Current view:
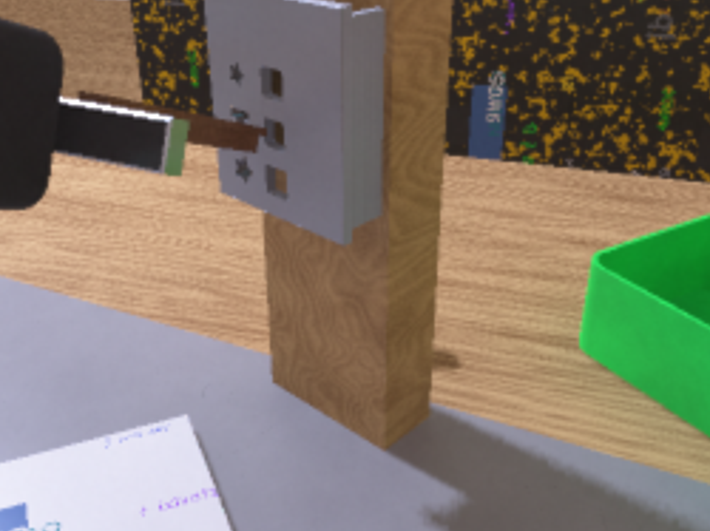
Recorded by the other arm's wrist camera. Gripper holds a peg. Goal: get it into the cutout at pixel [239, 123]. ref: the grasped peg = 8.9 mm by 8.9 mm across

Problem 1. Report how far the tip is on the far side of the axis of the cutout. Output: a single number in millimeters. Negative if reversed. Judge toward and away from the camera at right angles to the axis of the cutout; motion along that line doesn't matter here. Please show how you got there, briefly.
Tip at [254, 139], cutout at [239, 123]
Gap along the axis ≈ 5.0 mm
Pushed straight in, it lands at [265, 135]
Its miss has a component of 20.3 px towards the camera
Scale that way ≈ 1.71 px/mm
Offset = 20.3 / 1.71 = 11.9 mm
So: -11.9
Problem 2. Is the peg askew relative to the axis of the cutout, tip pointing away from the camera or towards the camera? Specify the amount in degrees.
27° away
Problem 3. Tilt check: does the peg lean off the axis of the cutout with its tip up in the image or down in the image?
Down
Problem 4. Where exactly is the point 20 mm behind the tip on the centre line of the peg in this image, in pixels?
[224, 134]
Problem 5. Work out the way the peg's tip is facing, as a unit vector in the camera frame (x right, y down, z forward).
[0.34, -0.05, 0.94]
